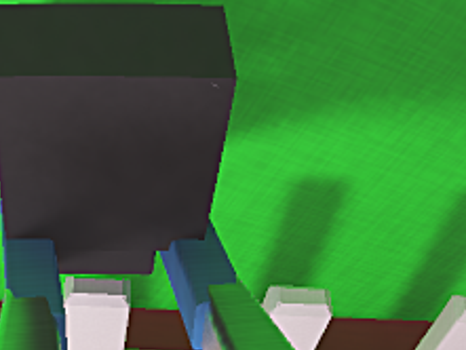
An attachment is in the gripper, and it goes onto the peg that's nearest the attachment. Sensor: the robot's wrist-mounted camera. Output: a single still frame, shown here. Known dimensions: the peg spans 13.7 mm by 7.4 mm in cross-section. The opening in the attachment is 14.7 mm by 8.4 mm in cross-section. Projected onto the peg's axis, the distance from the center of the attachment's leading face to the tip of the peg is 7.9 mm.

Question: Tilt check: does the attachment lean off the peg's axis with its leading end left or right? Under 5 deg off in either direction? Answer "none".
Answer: none
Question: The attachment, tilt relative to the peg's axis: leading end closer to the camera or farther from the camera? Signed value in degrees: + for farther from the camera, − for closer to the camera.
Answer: 2
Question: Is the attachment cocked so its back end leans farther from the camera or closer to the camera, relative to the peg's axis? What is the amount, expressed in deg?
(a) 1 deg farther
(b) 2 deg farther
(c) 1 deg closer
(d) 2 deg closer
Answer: d
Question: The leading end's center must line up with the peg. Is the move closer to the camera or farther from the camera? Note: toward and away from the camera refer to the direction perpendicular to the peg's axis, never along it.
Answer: closer
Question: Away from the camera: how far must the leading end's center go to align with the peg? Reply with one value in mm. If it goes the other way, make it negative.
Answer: -4.5
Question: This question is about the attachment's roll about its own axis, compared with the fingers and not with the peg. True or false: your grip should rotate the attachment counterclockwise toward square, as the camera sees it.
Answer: True
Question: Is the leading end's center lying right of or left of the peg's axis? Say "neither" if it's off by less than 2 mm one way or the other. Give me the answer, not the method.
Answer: neither
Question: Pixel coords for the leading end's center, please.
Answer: [103, 246]
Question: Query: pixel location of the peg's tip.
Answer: [97, 286]
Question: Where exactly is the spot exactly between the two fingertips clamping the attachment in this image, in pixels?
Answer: [98, 210]
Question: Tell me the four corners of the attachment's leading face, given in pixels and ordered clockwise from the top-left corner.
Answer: [54, 218], [151, 219], [153, 275], [52, 274]
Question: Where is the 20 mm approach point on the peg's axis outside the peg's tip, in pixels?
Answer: [102, 227]
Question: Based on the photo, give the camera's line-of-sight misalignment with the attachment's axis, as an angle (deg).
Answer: 34 deg
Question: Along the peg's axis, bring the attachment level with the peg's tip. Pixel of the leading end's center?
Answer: [101, 268]
